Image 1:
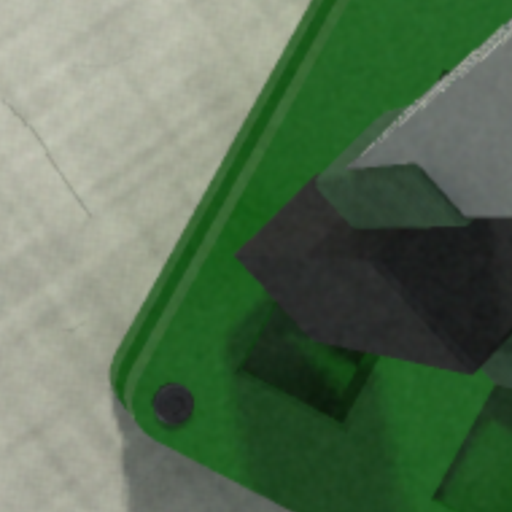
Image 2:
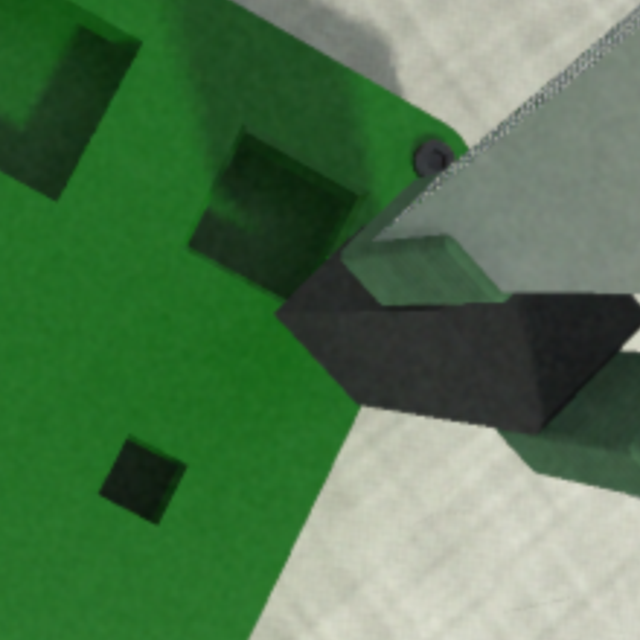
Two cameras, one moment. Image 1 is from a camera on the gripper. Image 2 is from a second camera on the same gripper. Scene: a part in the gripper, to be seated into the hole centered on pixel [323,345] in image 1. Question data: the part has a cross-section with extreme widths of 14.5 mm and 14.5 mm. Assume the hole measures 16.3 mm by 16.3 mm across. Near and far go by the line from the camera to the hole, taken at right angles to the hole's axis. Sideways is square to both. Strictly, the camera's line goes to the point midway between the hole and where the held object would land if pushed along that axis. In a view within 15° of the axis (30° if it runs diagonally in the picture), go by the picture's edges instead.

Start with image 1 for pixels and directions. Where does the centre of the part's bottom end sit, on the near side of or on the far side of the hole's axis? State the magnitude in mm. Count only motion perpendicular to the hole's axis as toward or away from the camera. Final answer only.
11 mm to the near side
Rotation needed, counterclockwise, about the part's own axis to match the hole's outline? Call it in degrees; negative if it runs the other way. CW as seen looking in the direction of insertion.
17.9
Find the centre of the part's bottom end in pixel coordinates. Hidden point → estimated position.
(312, 257)
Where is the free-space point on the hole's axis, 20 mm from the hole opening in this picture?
(373, 373)
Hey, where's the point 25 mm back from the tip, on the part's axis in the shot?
(381, 259)
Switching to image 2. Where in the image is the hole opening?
(275, 218)
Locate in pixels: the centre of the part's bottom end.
(357, 315)
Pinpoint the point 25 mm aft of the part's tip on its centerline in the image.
(435, 314)
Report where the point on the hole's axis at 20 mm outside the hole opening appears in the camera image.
(322, 188)
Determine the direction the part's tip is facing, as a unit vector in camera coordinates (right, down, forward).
[-0.19, 0.00, 0.98]
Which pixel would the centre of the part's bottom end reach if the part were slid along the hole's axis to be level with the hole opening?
(325, 327)
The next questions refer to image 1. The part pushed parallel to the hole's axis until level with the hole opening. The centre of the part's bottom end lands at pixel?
(284, 245)
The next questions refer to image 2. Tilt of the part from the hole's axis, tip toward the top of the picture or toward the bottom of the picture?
up
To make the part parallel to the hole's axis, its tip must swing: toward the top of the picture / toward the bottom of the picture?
down
